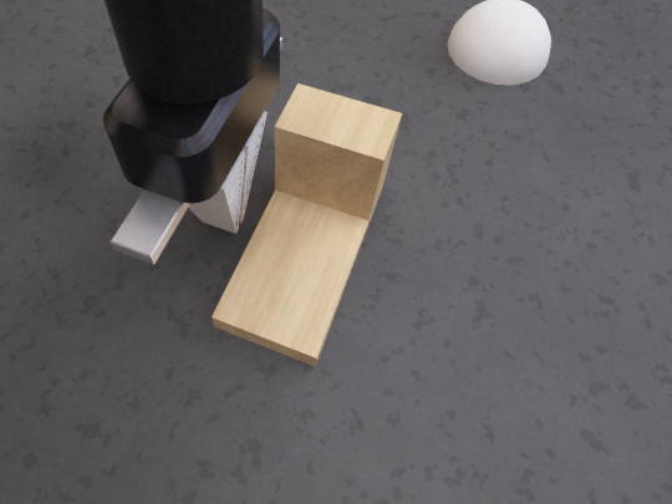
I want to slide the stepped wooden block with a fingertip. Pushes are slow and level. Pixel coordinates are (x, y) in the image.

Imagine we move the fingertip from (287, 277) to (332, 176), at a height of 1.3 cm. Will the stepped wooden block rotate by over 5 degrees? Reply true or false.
false
